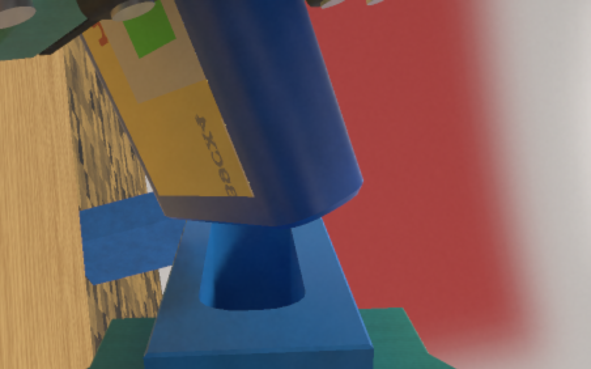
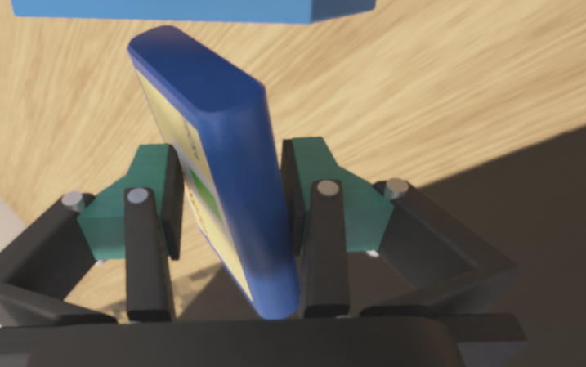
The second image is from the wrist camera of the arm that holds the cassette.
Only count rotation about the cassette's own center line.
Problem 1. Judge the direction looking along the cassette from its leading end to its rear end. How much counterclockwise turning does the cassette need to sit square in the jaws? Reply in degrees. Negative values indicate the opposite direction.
-27
